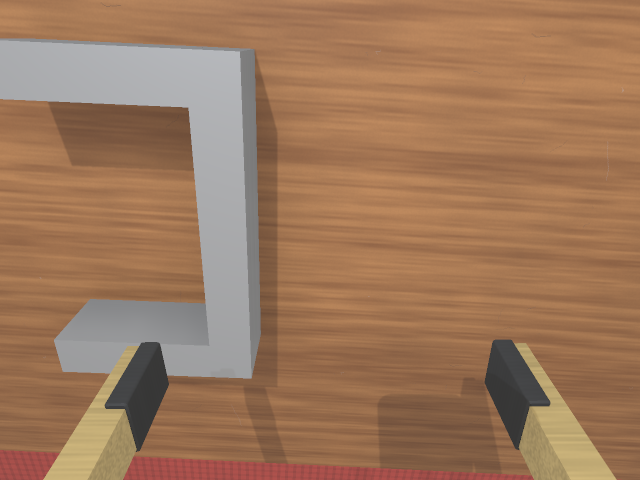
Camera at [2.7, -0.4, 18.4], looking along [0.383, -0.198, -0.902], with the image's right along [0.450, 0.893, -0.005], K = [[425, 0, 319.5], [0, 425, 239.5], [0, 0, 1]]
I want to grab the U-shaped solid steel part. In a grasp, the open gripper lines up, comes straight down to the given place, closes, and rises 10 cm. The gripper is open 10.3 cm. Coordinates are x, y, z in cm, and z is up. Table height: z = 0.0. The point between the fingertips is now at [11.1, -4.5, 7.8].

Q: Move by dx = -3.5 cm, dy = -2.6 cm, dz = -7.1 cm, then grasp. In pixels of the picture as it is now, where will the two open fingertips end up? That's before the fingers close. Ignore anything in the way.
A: [124, 220] and [352, 218]

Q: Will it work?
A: Yes

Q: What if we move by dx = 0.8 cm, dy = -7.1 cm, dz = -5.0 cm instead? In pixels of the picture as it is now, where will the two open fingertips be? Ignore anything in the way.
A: [87, 353] and [307, 352]
